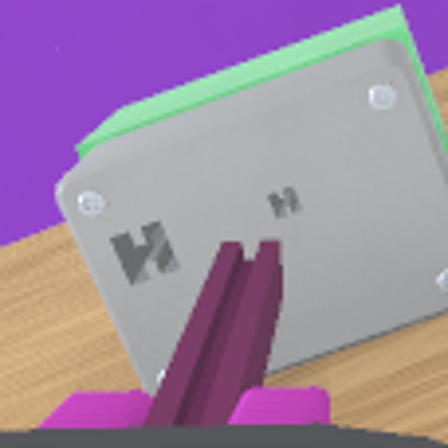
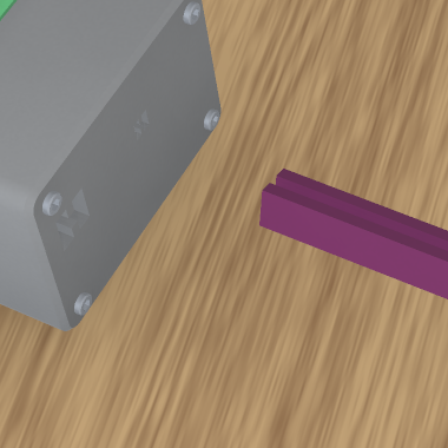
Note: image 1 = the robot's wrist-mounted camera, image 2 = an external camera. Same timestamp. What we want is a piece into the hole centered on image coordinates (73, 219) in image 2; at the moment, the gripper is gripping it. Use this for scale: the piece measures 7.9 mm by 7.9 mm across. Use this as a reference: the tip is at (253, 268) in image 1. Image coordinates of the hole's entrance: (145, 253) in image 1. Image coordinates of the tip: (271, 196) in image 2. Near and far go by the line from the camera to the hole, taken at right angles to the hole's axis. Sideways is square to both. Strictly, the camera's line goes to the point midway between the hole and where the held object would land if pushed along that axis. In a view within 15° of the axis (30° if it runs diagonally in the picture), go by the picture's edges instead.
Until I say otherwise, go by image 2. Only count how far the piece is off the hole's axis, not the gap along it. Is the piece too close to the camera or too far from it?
Too far
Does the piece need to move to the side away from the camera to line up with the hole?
No
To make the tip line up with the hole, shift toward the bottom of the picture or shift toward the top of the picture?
Down
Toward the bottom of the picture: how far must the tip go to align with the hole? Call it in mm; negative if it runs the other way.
17
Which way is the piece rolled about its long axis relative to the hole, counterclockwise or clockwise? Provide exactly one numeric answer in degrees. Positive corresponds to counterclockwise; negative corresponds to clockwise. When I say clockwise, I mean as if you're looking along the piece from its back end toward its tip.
-18.7
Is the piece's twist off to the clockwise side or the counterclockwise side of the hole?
clockwise
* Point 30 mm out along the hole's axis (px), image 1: (110, 309)
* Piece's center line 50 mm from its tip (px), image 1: (211, 397)
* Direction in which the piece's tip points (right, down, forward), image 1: [-0.03, -0.30, 0.95]
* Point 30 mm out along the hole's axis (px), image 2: (219, 278)
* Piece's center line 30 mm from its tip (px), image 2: (422, 255)
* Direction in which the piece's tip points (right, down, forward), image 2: [-0.89, -0.34, 0.30]
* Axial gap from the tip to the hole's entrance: 29 mm
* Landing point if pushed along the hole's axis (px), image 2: (133, 143)
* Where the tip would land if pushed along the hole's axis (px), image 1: (268, 219)
